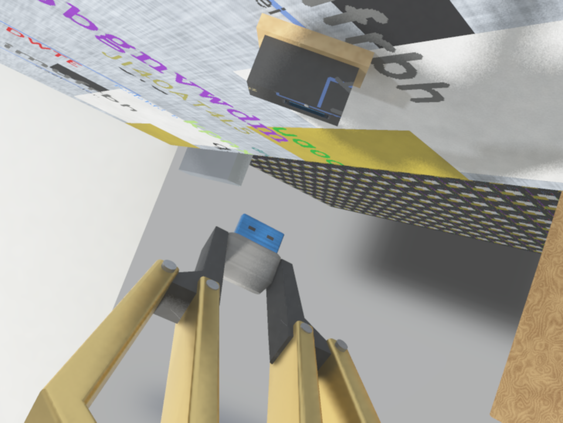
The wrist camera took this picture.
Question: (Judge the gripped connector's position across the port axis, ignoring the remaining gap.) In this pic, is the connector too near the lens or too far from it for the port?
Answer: Too far
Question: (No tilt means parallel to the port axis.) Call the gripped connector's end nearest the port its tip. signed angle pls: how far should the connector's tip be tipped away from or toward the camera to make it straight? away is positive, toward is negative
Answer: -18°
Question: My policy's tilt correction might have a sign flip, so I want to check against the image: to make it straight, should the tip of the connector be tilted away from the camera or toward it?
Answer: The tip should be tilted toward the camera.
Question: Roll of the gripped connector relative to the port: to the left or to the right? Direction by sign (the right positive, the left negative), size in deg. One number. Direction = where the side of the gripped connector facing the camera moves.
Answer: 19
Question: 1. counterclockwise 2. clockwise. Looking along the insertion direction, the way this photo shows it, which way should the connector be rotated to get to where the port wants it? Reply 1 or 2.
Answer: 1
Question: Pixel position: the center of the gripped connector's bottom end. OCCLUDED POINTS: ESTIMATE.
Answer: (263, 224)
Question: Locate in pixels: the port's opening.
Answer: (306, 109)
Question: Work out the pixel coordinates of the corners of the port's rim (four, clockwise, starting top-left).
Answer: (283, 99), (329, 115), (328, 119), (283, 103)
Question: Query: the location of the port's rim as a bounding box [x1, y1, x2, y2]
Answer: [283, 99, 329, 119]
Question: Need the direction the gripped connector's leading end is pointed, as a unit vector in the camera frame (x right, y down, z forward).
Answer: [0.34, -0.86, 0.39]
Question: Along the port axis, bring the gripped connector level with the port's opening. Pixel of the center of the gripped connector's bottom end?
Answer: (305, 112)
